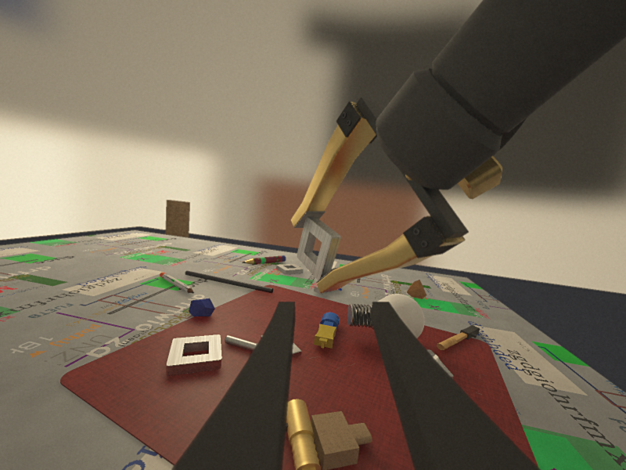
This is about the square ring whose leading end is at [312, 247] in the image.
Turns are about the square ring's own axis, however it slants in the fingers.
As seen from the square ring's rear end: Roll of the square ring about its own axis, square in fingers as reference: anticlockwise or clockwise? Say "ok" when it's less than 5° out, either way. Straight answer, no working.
Clockwise
